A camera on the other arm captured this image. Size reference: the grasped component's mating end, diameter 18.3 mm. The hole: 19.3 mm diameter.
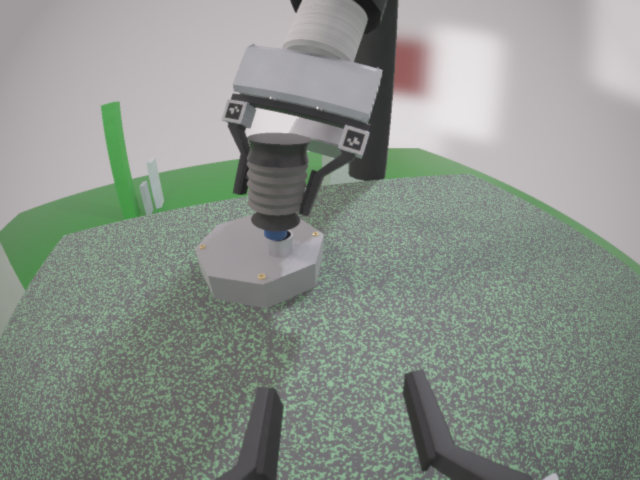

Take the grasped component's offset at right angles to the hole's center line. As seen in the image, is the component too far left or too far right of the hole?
Too far left
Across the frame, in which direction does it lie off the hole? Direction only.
left
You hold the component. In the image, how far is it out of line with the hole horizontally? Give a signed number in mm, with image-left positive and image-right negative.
+3.2 mm
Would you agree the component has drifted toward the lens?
Yes
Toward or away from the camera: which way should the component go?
Away from the camera
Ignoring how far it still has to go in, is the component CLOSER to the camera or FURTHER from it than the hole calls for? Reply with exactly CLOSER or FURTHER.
CLOSER
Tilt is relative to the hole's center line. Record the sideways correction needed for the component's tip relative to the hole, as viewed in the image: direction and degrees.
Right, 5°
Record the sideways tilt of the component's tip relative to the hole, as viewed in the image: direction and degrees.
Left, 5°
